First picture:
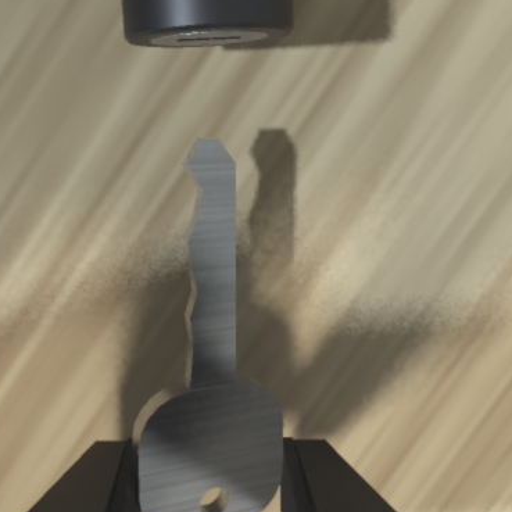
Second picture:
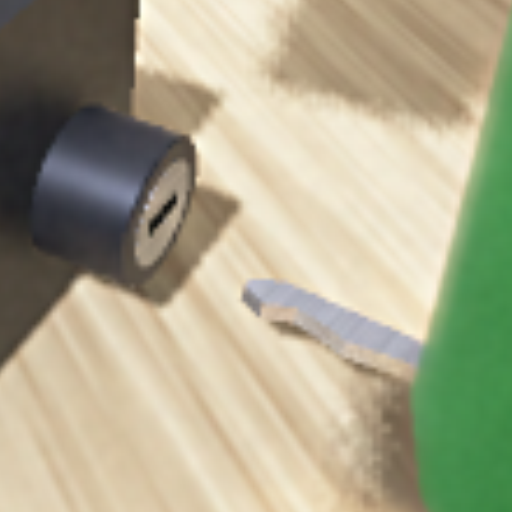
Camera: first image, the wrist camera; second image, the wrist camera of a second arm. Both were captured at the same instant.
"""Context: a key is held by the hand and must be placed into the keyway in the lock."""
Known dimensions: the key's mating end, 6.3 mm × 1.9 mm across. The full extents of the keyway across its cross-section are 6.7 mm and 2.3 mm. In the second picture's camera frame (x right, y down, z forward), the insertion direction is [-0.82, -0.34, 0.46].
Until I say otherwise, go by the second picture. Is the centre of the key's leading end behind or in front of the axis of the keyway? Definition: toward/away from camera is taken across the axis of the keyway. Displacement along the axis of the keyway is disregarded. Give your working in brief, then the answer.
The second picture: leading end at (246, 288), keyway at (162, 213)
The first picture: leading end at (207, 137), keyway at (209, 38)
Let g be the gap along the axis, d the offset away from the second picture's camera, and s the offset downward in the second picture
s ≈ 4.2 mm
In the second picture it looks 11.1 mm out along the axis: 0.95 g + 0.31 d = 11.1
In the first picture it looks -0.8 mm across the axis (right is positive): 0.62 d - 0.78 s = -0.8
Solving: g = 10.4 mm, d = 4.0 mm
=> behind
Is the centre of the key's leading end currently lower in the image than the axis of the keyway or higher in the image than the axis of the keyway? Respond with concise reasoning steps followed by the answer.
Leading end at (246, 288), keyway at (162, 213)
Gap along the axis ≈ 10.4 mm
Pushed straight in, it lands at (158, 253)
Its miss has a component of 38.6 px toward the bottom of the picture
Scale that way ≈ 9.16 px/mm
Offset = 38.6 / 9.16 = 4.2 mm
=> lower
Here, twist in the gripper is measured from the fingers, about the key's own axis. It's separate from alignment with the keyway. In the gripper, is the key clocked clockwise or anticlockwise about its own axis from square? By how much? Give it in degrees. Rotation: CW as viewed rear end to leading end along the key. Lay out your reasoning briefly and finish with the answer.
Across its leading end, its midline runs from (244, 295) to (248, 281)
Square in the fingers, that would run from (245, 294) to (246, 283)
So it's rolled about 21° clockwise
=> 21° clockwise
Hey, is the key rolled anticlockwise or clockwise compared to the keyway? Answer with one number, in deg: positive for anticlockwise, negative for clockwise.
-14
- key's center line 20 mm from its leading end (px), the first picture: (208, 304)
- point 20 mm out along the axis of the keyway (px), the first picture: (219, 227)
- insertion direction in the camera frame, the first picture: [-0.05, -0.98, -0.18]
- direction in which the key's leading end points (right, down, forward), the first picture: [-0.01, -0.98, -0.18]
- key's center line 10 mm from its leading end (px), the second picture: (334, 328)
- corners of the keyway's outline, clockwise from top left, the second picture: (177, 188), (176, 204), (147, 239), (148, 223)
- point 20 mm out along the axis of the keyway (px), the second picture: (341, 282)
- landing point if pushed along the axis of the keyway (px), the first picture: (202, 44)
